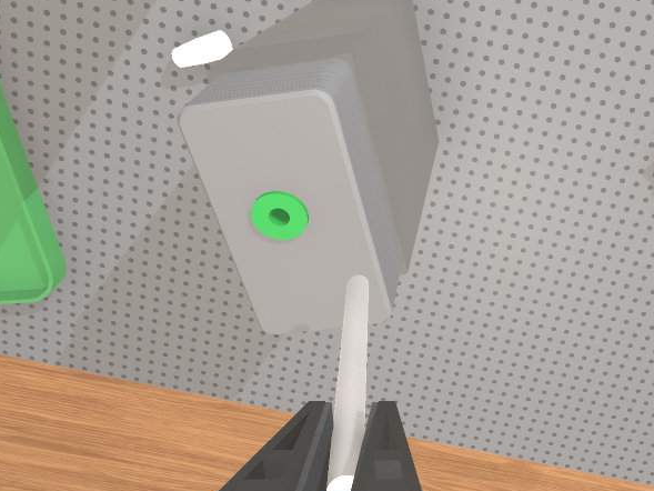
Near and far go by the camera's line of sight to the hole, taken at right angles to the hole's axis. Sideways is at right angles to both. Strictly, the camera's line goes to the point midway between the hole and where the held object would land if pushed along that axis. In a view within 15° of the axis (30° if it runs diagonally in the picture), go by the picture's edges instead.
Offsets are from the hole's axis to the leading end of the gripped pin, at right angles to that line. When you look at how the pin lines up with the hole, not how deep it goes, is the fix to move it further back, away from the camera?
No

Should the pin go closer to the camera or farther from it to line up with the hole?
Closer

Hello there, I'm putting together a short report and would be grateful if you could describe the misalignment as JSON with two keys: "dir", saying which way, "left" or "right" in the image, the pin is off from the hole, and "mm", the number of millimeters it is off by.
{"dir": "right", "mm": 29.4}

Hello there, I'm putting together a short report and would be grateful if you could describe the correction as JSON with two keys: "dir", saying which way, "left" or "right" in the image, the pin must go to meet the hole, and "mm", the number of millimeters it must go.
{"dir": "left", "mm": 29.4}

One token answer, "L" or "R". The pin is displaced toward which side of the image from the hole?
R

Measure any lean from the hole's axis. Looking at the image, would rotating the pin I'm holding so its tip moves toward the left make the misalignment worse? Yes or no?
Yes

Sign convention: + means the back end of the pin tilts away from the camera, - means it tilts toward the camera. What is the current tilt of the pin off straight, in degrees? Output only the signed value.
-17

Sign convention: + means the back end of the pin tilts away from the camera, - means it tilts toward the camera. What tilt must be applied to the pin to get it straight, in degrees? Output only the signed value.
+17
